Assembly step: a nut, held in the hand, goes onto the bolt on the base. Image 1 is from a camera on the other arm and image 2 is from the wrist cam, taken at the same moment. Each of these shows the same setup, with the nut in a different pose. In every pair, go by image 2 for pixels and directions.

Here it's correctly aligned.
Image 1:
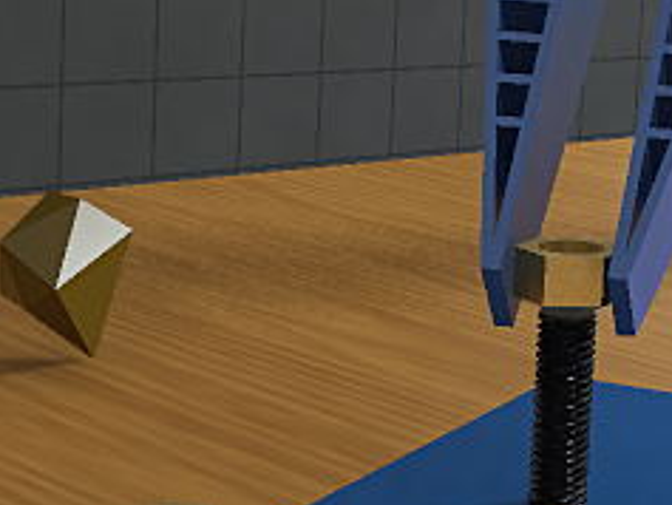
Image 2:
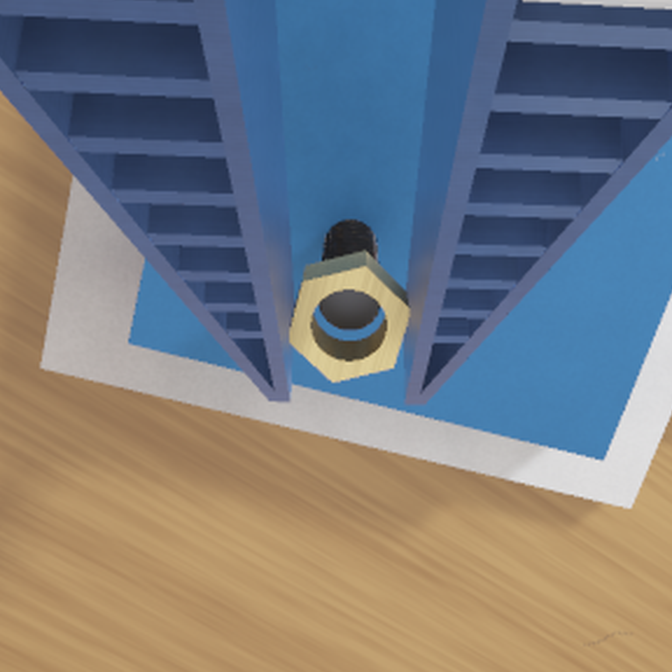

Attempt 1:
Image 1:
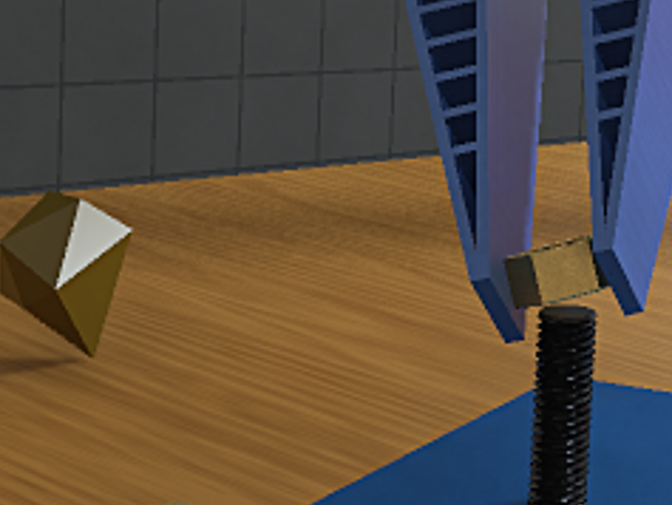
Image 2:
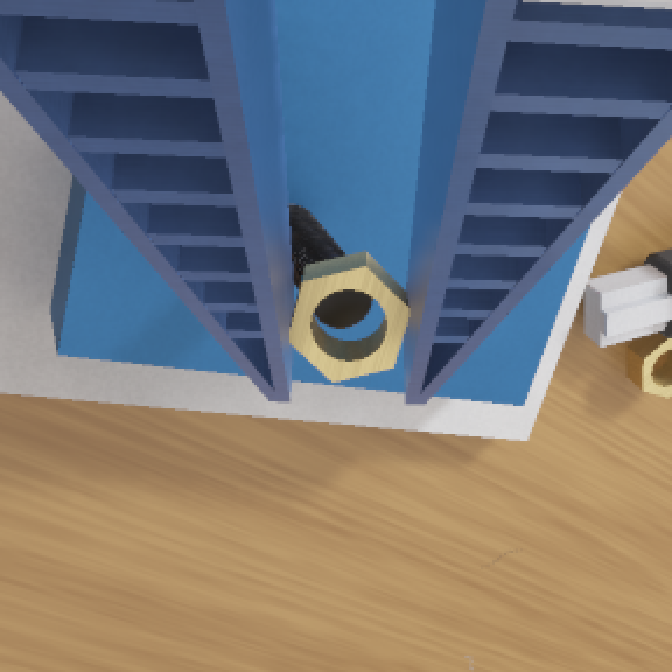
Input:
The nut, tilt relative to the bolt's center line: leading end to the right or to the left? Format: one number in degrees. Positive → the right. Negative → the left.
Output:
17

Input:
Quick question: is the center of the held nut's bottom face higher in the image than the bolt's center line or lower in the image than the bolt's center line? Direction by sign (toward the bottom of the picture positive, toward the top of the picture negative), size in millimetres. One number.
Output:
0

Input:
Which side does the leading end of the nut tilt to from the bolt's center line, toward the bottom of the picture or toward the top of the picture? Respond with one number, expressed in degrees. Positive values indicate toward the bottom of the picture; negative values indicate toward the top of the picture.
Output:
6

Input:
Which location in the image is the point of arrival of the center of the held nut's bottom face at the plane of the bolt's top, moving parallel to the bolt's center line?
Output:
x=344, y=300
